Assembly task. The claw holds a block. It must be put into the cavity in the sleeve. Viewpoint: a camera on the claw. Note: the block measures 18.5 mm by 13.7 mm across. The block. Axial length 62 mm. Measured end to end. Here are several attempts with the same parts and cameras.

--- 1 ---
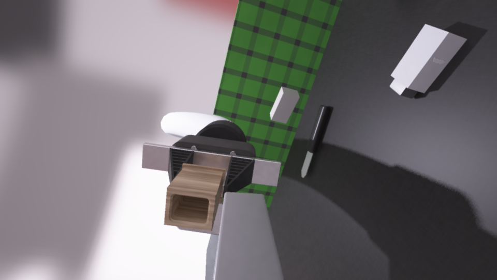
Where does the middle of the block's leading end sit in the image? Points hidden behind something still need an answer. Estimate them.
(243, 206)

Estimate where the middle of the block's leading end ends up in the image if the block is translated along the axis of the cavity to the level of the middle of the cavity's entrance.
(243, 192)

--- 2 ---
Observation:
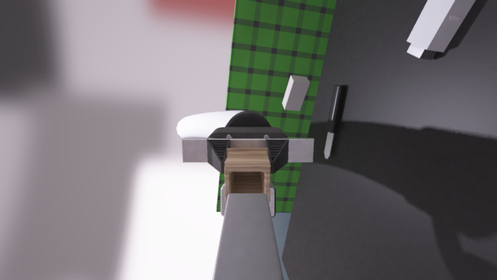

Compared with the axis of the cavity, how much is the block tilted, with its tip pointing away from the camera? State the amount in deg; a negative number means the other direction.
0

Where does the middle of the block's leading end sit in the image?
(247, 206)

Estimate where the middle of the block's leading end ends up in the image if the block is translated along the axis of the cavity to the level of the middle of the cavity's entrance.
(247, 184)

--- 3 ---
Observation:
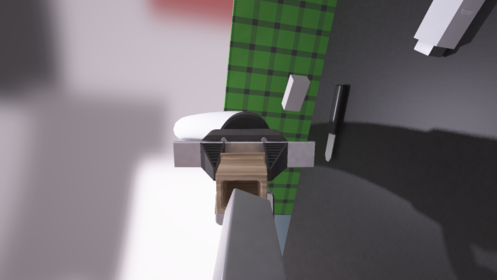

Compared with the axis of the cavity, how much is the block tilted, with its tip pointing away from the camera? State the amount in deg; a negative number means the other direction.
0

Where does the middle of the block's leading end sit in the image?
(247, 206)

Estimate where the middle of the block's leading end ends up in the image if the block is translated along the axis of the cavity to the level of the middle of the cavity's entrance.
(247, 195)
